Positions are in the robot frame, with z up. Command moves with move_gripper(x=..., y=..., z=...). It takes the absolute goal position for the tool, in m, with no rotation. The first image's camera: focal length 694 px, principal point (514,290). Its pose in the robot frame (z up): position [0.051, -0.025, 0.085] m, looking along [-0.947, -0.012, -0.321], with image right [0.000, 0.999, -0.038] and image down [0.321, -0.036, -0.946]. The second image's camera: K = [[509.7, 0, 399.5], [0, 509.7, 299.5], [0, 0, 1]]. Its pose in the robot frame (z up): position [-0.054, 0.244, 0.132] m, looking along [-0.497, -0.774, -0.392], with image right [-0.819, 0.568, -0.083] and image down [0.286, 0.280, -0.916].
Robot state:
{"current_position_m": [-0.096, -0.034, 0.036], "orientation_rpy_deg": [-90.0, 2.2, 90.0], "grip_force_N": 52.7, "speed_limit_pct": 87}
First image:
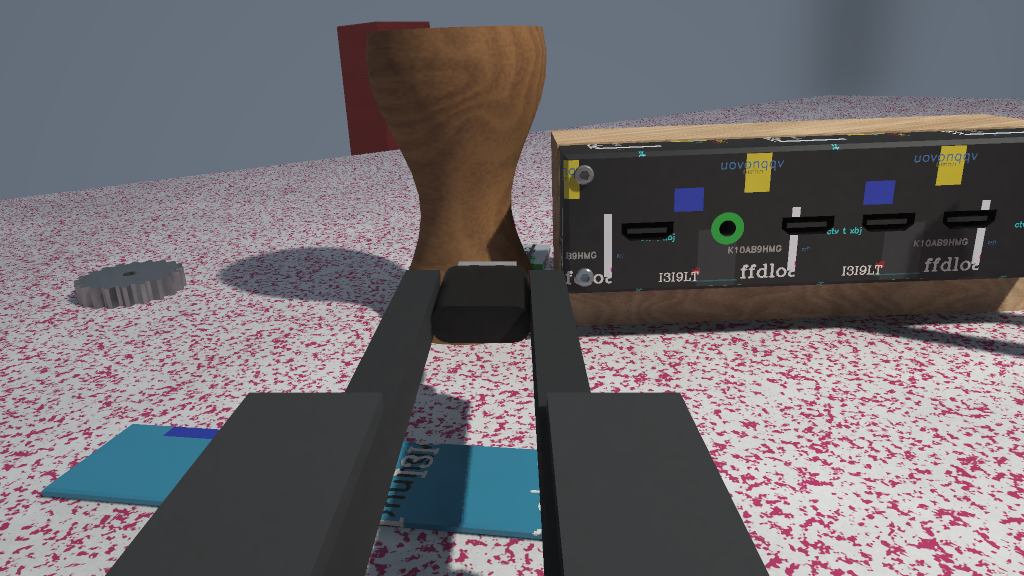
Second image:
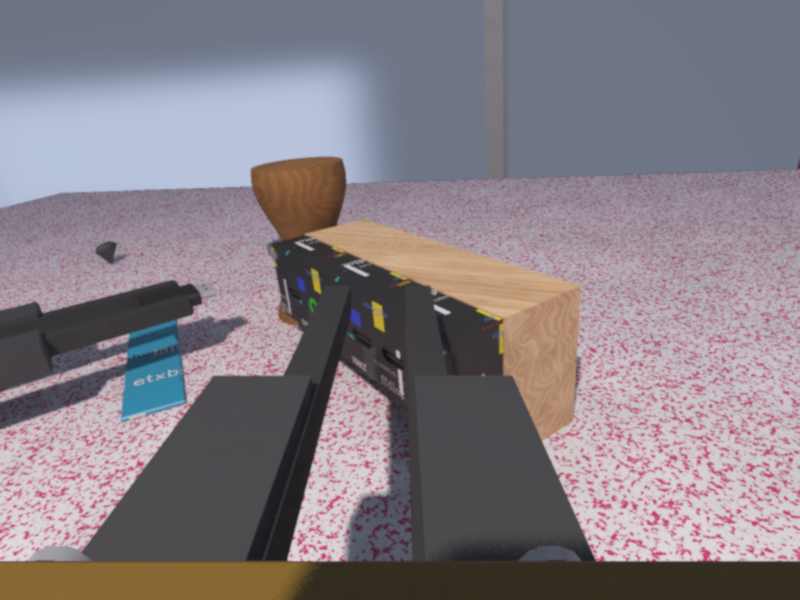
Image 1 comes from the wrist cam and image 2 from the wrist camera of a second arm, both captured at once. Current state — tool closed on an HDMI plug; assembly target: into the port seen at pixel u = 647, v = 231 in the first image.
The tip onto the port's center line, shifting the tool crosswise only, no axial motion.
move_gripper(x=-0.096, y=0.010, z=0.037)
